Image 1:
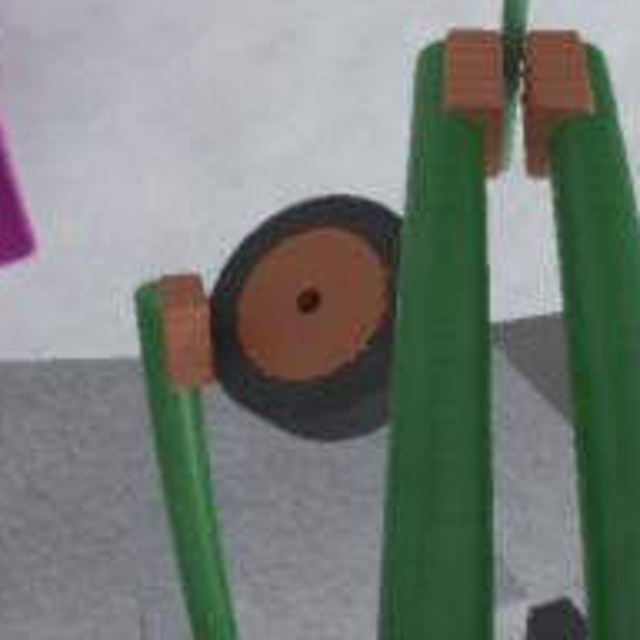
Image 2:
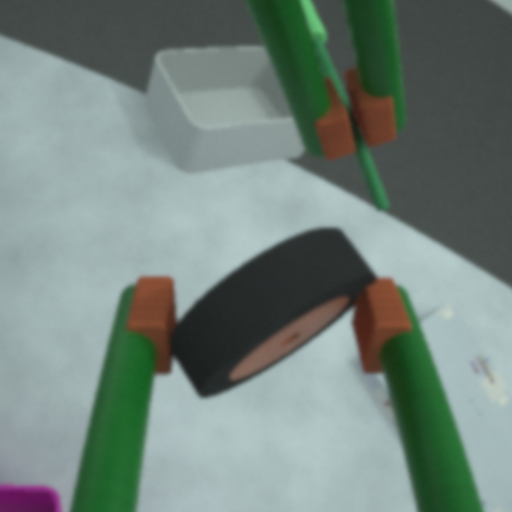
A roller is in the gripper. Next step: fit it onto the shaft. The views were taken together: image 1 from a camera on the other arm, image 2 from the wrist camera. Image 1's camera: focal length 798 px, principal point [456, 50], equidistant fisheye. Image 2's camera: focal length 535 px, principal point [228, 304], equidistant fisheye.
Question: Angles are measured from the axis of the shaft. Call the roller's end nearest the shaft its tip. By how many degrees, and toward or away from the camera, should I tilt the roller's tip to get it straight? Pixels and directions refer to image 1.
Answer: 5 degrees, away from the camera.

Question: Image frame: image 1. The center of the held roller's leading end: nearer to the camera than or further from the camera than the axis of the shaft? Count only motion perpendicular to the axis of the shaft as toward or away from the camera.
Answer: Nearer

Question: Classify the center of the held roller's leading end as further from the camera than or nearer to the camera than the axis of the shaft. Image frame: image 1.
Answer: Nearer

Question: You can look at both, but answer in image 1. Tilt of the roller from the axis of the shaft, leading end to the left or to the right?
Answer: Left

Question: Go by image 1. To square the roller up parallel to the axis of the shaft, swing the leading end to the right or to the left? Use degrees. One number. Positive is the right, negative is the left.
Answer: 20

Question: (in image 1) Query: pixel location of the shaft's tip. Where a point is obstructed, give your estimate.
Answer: [499, 167]

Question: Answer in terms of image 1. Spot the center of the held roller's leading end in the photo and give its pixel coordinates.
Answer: [308, 301]

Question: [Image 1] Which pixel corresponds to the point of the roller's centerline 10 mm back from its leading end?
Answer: [334, 323]

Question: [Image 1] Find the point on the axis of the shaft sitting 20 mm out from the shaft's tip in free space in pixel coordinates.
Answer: [492, 237]

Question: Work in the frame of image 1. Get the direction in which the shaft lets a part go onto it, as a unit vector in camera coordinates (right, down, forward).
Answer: [0.03, -0.75, -0.66]

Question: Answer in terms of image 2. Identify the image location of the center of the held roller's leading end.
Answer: [257, 291]

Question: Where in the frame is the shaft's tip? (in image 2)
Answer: [383, 209]

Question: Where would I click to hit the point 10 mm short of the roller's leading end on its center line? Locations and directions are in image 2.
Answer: [284, 331]

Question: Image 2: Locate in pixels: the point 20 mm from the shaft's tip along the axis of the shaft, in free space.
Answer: [409, 285]

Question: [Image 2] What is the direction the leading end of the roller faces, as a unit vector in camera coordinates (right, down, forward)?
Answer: [-0.53, -0.80, 0.27]

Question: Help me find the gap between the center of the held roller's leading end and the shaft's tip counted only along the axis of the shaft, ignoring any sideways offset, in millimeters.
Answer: 17 mm

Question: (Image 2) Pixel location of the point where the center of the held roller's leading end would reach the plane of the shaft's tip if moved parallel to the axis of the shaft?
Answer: [240, 222]

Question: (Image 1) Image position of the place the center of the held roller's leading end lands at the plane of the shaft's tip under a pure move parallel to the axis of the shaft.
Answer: [295, 246]

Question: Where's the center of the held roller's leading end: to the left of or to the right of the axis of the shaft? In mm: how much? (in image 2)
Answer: Left, 32 mm

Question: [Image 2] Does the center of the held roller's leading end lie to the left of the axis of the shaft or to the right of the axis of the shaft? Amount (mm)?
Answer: Left, 32 mm
